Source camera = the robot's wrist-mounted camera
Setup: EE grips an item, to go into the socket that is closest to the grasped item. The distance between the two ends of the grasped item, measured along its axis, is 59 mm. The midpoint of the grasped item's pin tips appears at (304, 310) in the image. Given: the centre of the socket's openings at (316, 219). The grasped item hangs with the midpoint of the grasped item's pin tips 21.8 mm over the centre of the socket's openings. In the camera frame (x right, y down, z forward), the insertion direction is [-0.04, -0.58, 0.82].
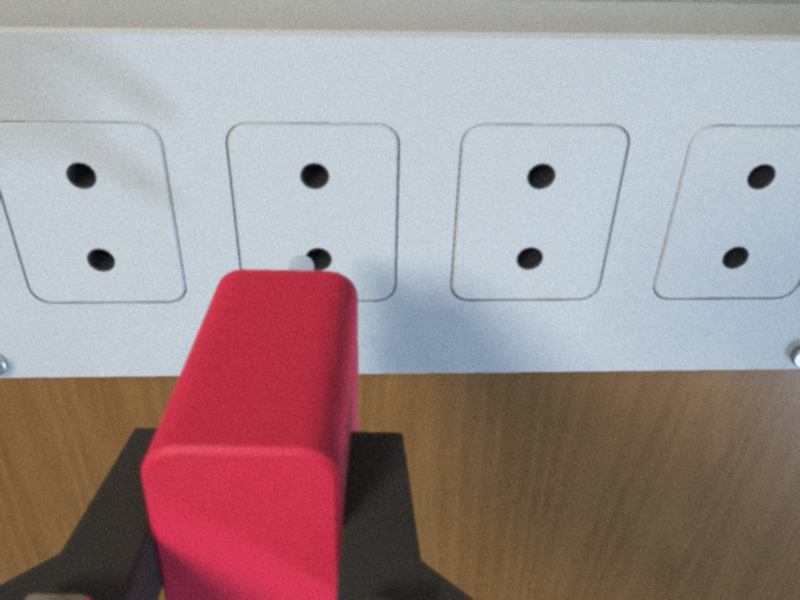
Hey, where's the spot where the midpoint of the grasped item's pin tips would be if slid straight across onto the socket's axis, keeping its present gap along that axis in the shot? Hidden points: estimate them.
(311, 279)

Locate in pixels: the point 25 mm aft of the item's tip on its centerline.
(286, 393)

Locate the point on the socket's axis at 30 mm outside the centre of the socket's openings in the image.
(308, 306)

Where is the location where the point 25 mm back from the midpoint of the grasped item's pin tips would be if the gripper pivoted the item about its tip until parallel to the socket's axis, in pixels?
(295, 404)

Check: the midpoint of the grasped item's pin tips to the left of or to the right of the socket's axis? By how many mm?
Left, 1 mm

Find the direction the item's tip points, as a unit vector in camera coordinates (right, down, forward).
[0.00, -0.50, 0.86]

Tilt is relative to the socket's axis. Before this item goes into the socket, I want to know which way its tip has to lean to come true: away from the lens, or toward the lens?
Toward the lens

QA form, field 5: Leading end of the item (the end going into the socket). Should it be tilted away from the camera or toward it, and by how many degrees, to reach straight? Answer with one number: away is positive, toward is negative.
-5°

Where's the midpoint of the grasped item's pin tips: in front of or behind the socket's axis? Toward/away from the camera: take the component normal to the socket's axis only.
Behind

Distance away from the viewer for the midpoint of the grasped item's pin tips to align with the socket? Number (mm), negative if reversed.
-7

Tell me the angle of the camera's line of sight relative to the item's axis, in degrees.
32°

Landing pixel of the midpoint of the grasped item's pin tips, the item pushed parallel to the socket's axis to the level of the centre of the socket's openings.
(309, 248)

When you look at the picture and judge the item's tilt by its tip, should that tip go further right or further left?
The tip should go further left.

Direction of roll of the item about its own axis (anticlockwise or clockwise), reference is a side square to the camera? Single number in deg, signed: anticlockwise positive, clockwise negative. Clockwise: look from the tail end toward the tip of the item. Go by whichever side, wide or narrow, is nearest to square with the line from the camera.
12

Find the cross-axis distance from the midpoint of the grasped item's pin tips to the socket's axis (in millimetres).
7 mm
